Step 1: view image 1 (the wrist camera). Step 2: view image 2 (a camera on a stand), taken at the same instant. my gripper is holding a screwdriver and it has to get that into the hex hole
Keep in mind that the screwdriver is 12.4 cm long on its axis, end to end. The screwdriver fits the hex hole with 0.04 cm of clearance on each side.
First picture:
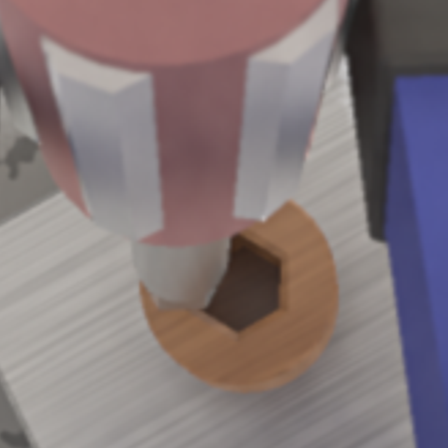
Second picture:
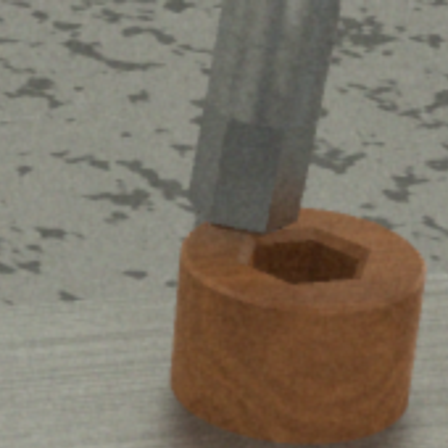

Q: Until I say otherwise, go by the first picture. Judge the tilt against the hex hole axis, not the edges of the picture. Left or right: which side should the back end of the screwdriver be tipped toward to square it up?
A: Left

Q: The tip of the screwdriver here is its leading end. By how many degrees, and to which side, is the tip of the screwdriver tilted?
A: 5° to the left

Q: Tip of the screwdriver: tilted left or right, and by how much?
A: Left by 5°

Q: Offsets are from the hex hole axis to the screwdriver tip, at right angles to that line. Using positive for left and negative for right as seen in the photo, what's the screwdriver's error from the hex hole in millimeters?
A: +5.9 mm

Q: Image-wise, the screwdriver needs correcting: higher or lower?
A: Lower

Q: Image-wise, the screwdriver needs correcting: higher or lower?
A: Lower

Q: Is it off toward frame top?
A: Yes

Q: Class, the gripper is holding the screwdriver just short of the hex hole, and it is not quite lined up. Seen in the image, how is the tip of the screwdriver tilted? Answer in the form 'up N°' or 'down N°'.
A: down 2°
